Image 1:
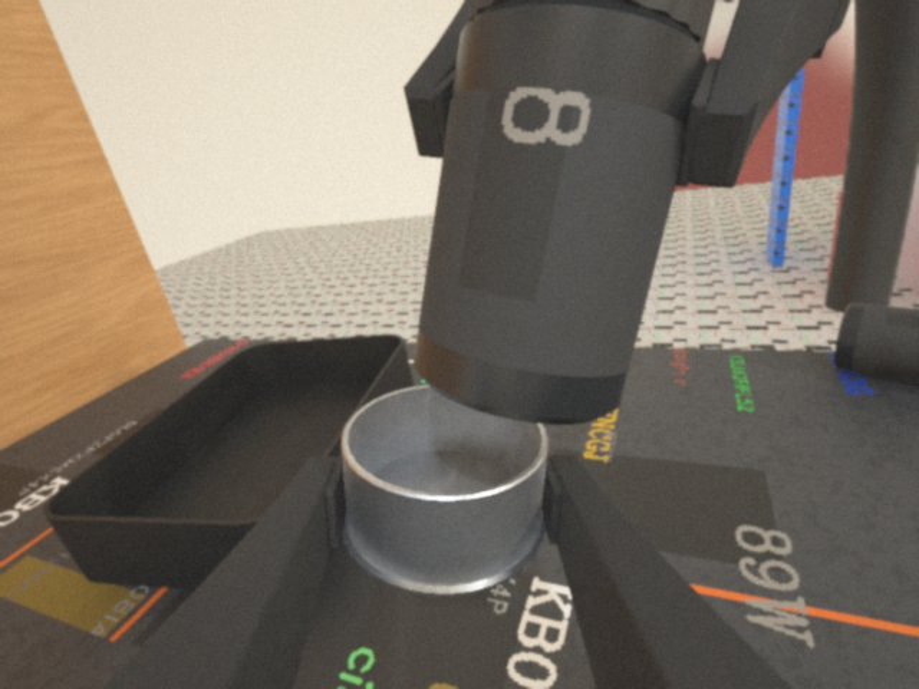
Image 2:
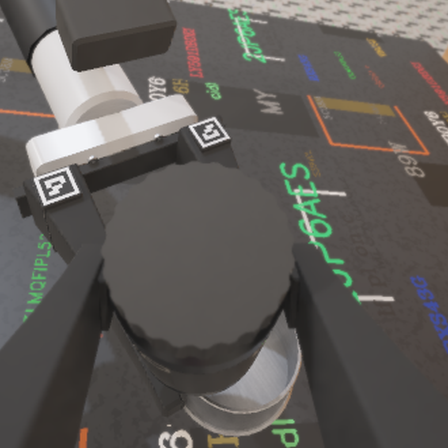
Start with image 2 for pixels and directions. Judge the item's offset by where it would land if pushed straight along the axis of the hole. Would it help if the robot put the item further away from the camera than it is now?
Yes
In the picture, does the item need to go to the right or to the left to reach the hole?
It needs to go to the right.
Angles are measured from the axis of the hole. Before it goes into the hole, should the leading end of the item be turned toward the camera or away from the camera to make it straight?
toward
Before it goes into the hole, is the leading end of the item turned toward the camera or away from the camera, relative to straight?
away
